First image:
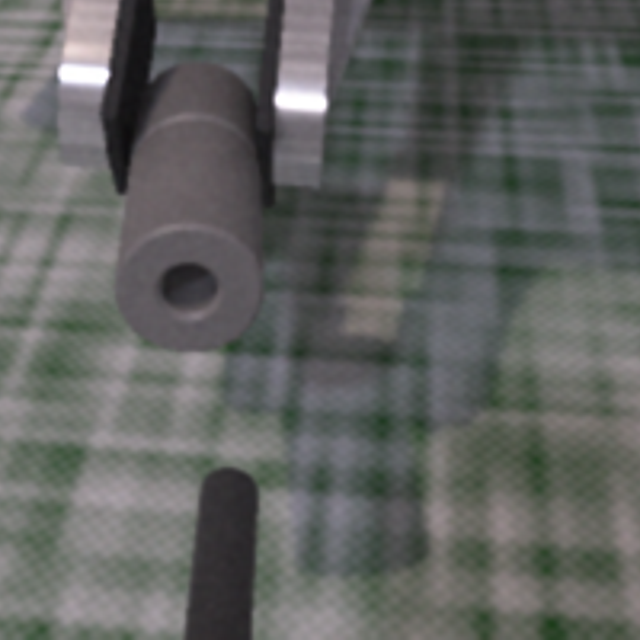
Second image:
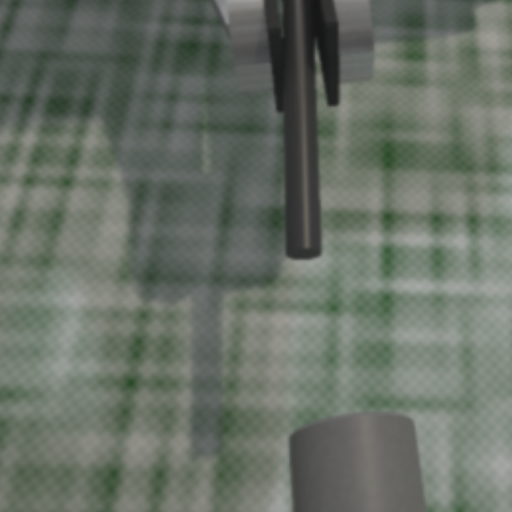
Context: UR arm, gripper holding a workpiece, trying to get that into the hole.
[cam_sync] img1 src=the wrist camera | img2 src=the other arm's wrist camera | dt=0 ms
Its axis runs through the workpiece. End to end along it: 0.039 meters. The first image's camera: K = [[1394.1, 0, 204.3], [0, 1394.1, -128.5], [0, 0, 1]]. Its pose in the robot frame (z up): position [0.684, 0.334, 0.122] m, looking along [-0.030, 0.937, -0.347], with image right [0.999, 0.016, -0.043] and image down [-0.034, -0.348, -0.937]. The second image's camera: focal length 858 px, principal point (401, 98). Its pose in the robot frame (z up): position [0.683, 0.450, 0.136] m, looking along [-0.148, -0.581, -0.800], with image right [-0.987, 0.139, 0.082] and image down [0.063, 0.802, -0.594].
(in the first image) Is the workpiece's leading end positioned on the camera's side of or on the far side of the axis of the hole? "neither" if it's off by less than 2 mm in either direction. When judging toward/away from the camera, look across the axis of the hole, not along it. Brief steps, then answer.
The first image: tip at (229, 493), hole at (189, 291)
The second image: tip at (303, 254), hole at (351, 427)
Let g be the gap along the axis, d the offset away from the first image's camera, and s the offset to the right in the first image
s ≈ 3.3 mm
In the first image it looks 12.8 mm out along the axis: 0.56 g + 0.83 d - 0.02 s = 12.8
In the second image it looks 18.3 mm out along the axis: 0.98 g - 0.21 d = 18.3
Solving: g = 19.2 mm, d = 2.5 mm
Final answer: Far side

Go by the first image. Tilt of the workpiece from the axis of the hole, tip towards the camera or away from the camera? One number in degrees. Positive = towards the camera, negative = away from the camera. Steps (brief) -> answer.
Tip at (229, 493)
10 mm back along its center line: (220, 603)
If it were straight, that would be at (229, 613)
The difference has a component of 9.3 px towards the camera
At about 13.2 px/mm, that's 9.3 / 13.2 = 0.7 mm
Its tail end leans asin(0.7 / 10) = 4° that way, so its tip points away from the camera
Final answer: -4
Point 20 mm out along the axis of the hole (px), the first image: (180, 469)
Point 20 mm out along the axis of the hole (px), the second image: (332, 235)
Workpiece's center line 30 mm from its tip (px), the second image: (298, 26)
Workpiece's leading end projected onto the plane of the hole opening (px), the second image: (318, 437)
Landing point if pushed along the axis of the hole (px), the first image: (229, 319)
